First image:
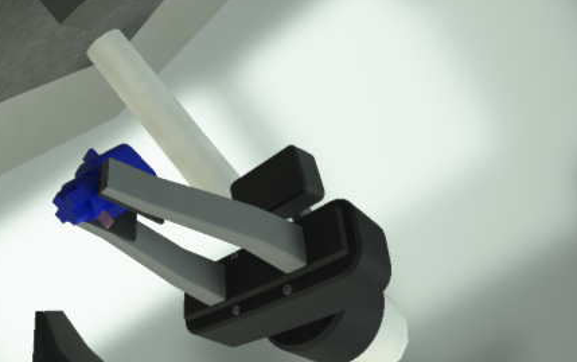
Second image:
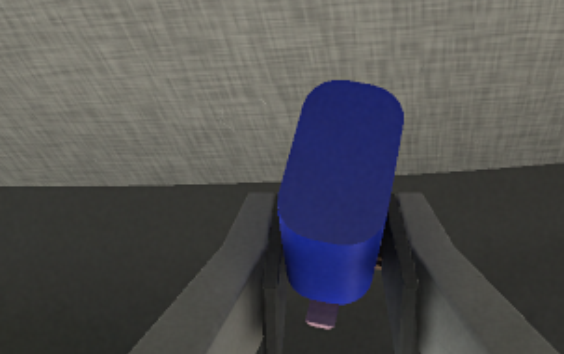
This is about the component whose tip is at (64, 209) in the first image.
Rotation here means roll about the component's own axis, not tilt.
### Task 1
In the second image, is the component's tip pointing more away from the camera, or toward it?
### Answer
Away
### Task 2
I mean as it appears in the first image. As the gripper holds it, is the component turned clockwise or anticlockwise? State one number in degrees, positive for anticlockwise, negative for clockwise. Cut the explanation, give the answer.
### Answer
12
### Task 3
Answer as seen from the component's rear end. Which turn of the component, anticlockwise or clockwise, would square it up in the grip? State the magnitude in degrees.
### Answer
12 deg anticlockwise
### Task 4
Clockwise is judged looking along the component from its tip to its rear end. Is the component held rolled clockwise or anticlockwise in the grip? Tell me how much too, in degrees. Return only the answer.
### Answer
12 deg anticlockwise
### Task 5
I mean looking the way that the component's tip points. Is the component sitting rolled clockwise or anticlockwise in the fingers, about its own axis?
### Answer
Clockwise
